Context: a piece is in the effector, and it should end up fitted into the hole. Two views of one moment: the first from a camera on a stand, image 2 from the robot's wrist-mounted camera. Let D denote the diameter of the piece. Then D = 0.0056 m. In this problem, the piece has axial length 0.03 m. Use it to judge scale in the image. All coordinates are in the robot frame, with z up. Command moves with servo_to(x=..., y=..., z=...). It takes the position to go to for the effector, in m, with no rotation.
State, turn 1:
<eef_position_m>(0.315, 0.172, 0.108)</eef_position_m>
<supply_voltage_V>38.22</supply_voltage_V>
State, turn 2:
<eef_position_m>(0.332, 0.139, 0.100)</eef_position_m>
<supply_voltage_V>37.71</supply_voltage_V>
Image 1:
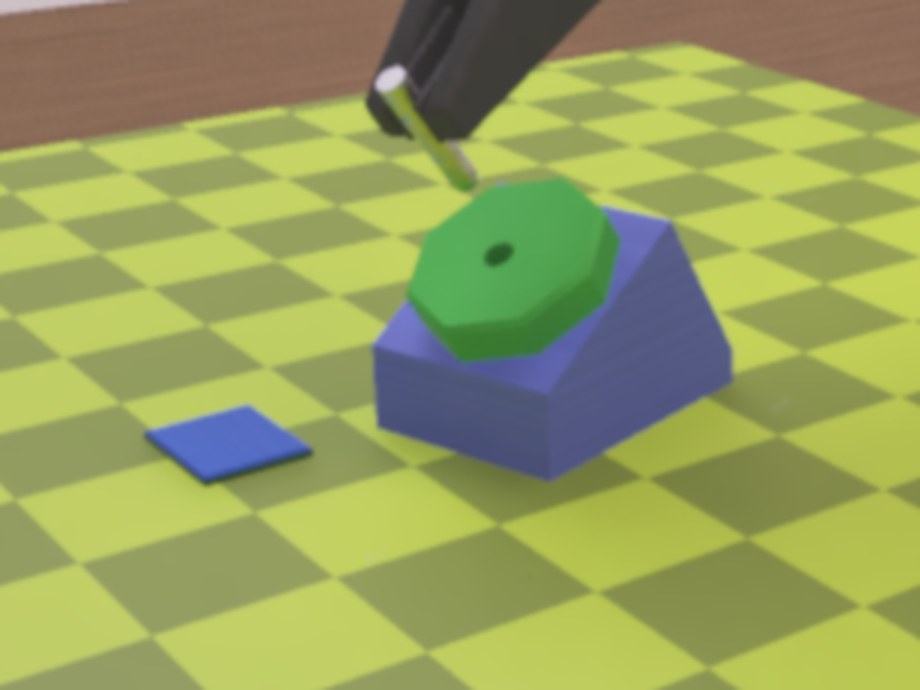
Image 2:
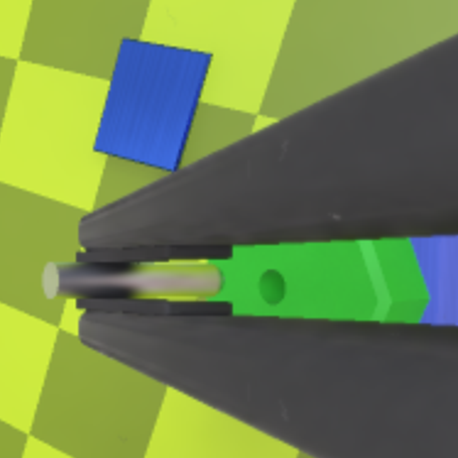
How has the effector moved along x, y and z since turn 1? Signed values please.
(0.017, -0.033, -0.008)
